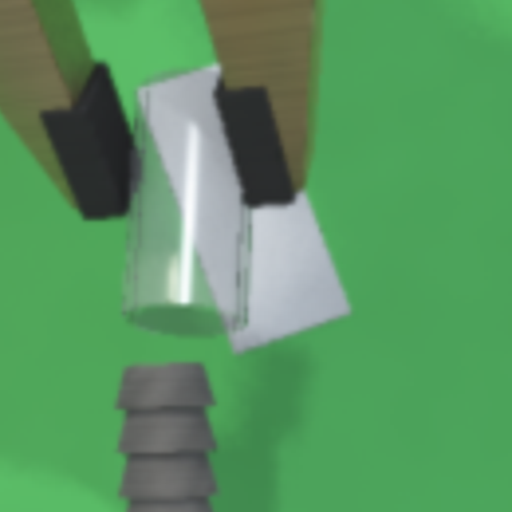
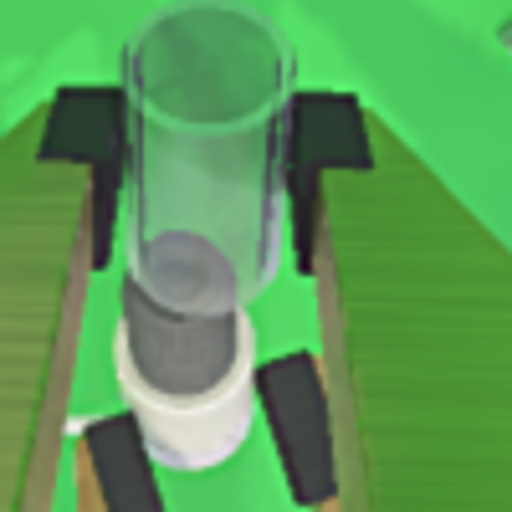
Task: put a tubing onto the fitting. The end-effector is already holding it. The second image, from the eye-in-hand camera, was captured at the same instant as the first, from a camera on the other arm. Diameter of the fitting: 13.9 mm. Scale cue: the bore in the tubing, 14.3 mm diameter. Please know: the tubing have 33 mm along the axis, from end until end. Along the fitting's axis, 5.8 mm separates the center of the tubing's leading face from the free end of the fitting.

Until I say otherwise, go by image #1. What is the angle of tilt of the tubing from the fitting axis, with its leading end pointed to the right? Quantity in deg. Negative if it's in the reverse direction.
-5
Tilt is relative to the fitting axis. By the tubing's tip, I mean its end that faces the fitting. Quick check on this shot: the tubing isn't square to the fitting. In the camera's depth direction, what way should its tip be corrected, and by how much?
Away from the camera, 10°
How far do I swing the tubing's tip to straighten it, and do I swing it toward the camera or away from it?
10°, away from the camera
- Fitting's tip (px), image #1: (164, 365)
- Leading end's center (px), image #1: (184, 321)
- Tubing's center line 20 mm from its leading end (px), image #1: (192, 181)
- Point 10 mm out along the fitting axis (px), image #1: (161, 292)
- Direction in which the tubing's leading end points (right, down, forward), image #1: [-0.06, 0.98, -0.16]
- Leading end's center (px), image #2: (203, 248)
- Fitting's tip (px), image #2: (178, 274)
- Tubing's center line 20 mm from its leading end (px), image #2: (205, 141)
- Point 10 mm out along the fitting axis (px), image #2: (175, 242)
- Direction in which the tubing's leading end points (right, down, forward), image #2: [-0.02, 0.71, 0.71]
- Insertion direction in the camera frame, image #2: [0.01, 0.56, 0.83]
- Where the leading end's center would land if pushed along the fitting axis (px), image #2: (203, 267)
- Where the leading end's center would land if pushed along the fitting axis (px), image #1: (186, 364)
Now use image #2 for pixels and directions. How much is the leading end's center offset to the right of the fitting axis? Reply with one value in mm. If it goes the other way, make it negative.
2.9
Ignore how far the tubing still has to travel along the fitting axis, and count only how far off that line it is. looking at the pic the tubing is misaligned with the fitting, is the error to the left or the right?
to the right
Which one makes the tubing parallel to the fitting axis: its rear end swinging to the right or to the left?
Left
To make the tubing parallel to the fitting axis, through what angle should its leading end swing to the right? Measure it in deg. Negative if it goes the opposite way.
2
